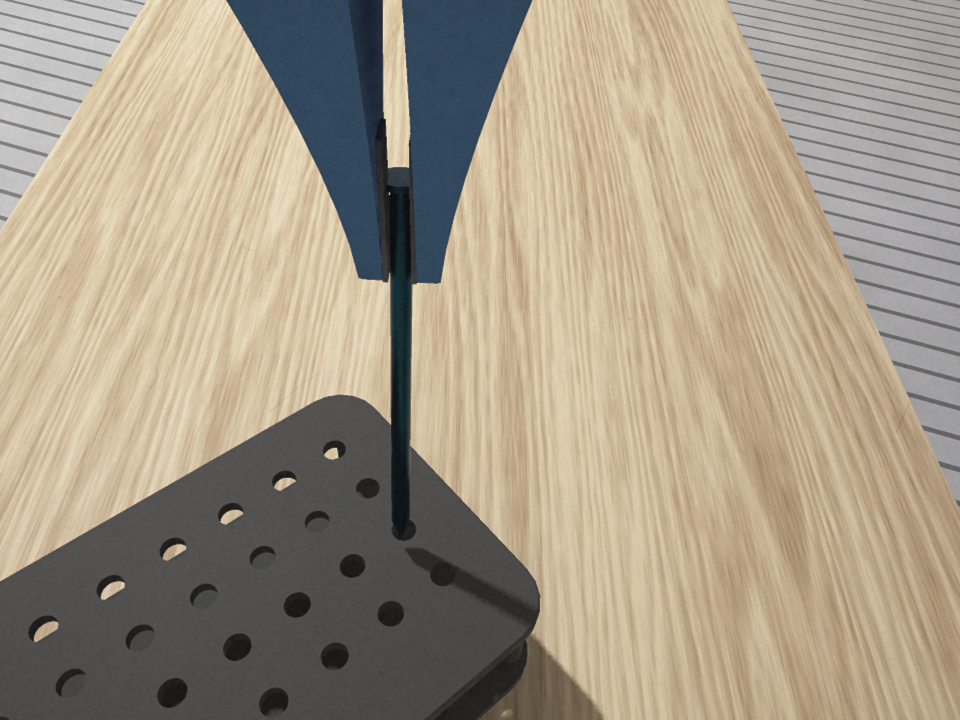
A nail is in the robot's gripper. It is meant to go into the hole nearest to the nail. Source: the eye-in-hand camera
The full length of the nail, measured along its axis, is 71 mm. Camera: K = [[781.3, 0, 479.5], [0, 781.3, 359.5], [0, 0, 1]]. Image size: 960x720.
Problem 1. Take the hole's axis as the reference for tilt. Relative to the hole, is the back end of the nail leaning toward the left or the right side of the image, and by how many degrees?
Toward the right side, 2 degrees

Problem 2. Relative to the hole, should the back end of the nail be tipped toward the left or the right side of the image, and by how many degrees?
Toward the left side, 2 degrees

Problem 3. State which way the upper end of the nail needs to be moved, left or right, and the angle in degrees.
Left, 2 degrees

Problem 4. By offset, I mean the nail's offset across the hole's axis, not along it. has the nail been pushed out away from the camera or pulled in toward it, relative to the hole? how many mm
pulled in toward the camera, 2.9 mm

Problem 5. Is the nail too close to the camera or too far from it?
Too close

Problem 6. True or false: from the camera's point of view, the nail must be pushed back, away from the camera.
True

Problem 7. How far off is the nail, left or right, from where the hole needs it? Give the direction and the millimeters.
0.7 mm left

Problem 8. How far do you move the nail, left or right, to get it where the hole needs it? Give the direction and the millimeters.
0.7 mm right

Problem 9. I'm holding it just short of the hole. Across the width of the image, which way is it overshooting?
To the left.

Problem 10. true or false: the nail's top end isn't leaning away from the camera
false

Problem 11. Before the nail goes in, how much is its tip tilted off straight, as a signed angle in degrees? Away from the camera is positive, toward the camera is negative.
-15°
